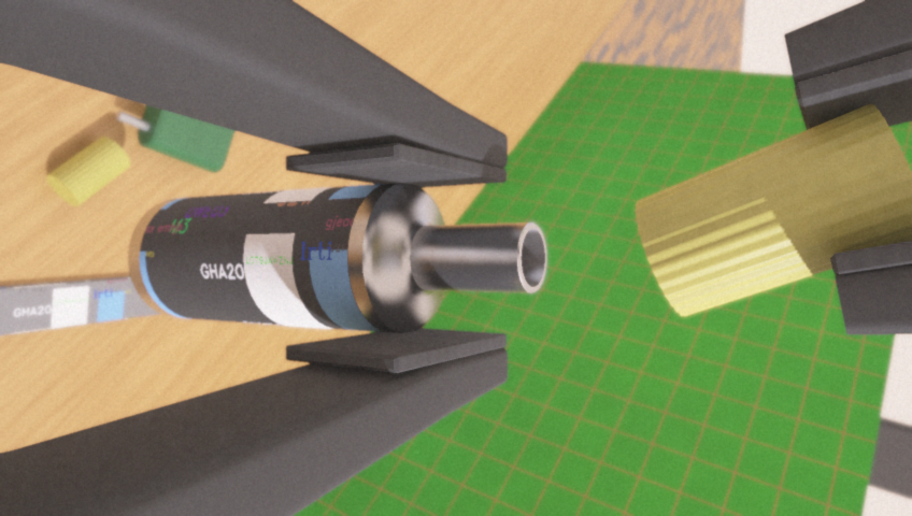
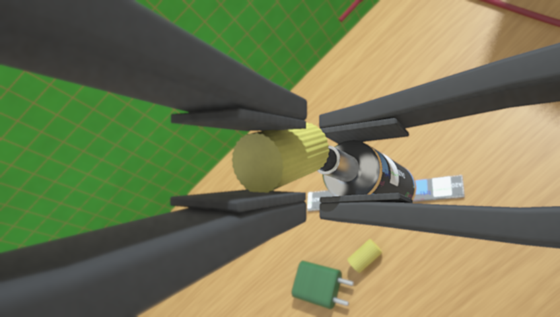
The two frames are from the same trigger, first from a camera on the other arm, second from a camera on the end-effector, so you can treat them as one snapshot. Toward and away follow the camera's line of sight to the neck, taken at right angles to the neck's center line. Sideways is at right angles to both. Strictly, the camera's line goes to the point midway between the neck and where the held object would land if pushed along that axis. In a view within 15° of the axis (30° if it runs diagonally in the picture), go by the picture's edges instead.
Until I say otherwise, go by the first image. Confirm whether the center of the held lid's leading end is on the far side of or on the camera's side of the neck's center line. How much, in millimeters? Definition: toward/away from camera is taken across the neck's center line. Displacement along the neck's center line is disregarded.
Camera's side, 2 mm

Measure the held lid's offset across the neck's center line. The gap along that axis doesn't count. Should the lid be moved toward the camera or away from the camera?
away from the camera

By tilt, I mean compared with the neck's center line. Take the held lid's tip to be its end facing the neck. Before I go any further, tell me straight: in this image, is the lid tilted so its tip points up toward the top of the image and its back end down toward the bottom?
No

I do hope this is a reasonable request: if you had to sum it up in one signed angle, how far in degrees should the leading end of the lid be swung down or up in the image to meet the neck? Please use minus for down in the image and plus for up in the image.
+21°

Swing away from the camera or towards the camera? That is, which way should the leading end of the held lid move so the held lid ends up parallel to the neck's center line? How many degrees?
Away, 1°
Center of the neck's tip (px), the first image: (533, 257)
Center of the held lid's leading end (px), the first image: (661, 257)
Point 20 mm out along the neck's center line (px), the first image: (662, 257)
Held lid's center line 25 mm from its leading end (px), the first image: (857, 185)
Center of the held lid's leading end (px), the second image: (305, 147)
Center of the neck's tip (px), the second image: (326, 159)
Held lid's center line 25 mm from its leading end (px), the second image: (265, 160)
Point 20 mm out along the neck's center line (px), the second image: (300, 148)
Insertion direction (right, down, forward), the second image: [0.52, 0.19, 0.83]
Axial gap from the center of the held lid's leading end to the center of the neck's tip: 20 mm
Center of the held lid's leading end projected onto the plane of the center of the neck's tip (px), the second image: (331, 159)
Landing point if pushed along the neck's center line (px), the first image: (528, 257)

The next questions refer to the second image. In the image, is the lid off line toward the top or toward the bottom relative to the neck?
Toward the top

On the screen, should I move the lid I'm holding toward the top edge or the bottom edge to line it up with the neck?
bottom
